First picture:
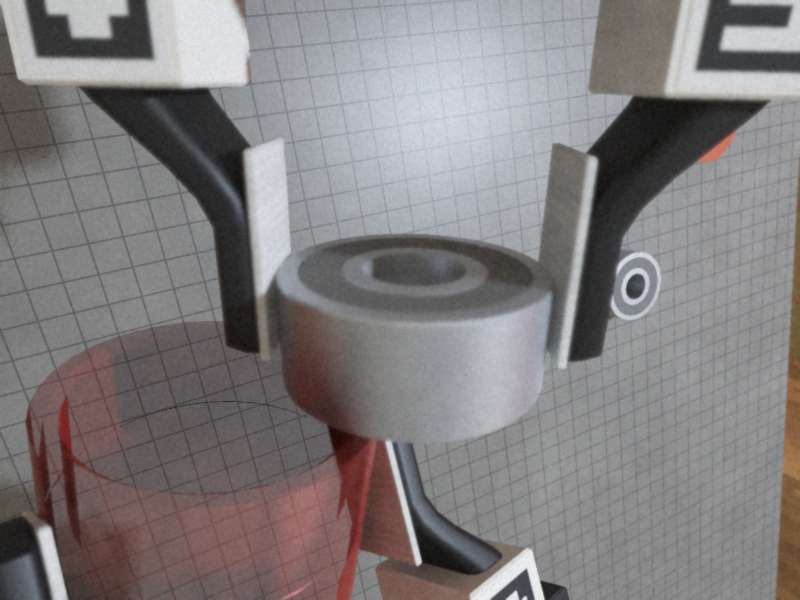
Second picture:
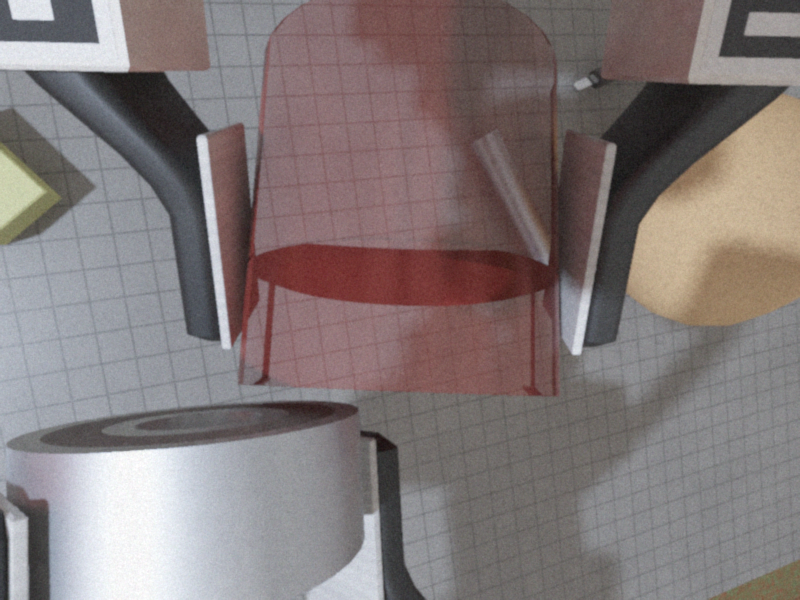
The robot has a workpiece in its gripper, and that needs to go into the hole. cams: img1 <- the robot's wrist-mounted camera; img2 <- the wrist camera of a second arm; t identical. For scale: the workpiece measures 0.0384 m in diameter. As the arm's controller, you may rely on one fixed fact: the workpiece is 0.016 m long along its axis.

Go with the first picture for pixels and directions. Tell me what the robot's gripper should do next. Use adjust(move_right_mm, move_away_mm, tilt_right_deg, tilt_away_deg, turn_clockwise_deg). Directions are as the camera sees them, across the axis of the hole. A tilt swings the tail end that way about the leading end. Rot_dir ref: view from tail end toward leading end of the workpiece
adjust(-27.2, -4.0, 7, -1, 0)
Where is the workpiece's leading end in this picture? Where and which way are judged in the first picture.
[411, 365]
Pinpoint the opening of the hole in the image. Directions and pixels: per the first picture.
[220, 389]
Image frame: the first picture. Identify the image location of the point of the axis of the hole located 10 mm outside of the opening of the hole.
[222, 325]
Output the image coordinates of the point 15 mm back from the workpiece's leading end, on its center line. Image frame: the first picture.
[414, 271]
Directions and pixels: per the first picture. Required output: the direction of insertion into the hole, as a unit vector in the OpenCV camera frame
[-0.14, 0.92, 0.37]
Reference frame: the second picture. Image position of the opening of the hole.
[398, 390]
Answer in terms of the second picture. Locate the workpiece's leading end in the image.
[200, 419]
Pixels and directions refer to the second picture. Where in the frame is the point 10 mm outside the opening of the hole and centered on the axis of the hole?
[395, 460]
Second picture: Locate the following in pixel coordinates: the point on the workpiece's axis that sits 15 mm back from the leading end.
[204, 546]
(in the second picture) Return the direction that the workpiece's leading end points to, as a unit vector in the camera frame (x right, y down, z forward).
[-0.06, -1.00, 0.07]
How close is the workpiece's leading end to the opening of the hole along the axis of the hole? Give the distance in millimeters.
4 mm
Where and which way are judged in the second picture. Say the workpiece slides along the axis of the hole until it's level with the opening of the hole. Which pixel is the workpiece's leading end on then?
[203, 383]
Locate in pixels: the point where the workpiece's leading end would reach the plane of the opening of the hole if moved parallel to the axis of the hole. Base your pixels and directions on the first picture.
[407, 390]
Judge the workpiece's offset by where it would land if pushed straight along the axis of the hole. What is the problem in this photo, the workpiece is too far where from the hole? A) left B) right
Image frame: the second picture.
A
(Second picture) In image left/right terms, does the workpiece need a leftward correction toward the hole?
No
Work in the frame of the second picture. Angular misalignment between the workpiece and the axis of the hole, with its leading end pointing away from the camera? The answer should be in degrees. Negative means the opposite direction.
-4
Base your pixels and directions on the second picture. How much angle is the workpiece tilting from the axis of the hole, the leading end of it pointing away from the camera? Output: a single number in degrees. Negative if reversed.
-4
